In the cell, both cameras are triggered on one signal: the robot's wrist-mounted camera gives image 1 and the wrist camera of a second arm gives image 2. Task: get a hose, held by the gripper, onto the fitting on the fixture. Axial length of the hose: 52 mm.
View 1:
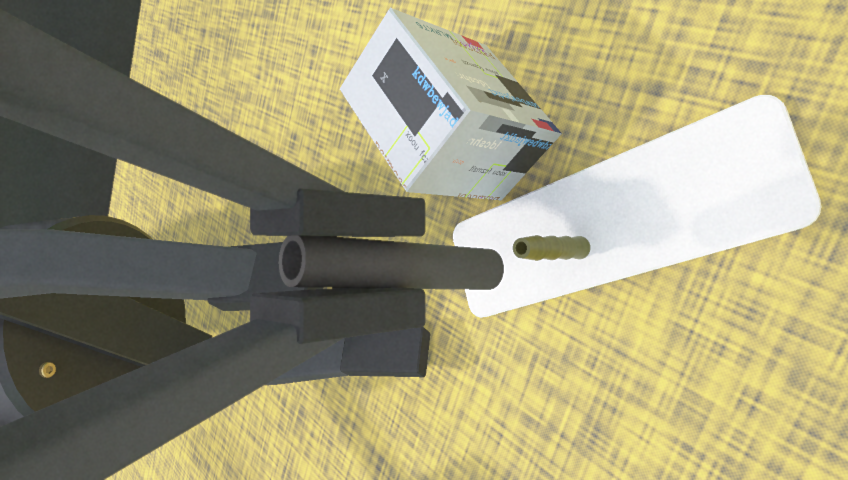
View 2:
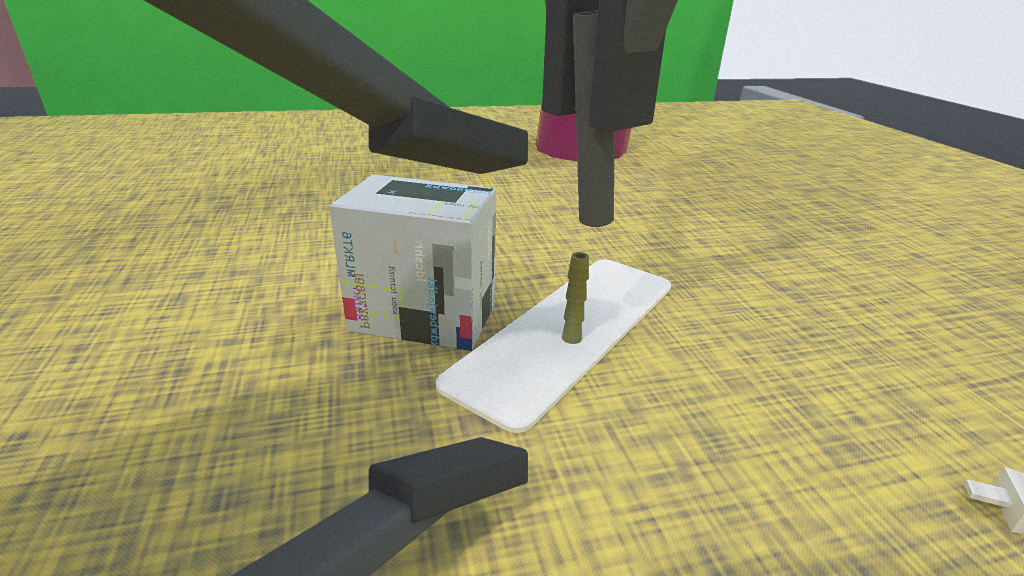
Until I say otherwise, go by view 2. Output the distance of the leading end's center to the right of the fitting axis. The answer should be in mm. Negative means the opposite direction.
+3

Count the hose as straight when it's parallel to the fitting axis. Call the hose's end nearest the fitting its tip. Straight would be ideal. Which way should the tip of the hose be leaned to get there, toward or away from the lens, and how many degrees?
Toward the lens, 2°

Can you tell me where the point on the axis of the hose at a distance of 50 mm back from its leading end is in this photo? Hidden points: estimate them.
x=594, y=23

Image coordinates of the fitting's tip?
x=580, y=255

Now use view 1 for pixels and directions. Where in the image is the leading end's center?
x=489, y=269

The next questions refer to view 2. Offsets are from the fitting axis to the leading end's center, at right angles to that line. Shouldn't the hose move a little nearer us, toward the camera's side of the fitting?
No

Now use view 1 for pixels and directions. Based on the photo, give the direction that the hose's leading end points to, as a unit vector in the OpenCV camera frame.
[0.76, 0.06, 0.65]

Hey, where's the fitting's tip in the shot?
x=521, y=248

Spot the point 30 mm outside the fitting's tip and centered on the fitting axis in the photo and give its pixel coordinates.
x=442, y=248

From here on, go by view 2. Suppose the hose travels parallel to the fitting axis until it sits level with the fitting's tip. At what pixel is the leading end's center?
x=591, y=262

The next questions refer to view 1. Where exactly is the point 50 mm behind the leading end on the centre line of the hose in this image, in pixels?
x=302, y=260

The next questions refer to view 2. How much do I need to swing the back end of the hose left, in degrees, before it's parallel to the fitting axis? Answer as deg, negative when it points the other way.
-7

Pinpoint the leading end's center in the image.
x=596, y=220

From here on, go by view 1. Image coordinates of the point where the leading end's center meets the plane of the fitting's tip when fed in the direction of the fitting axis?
x=521, y=267
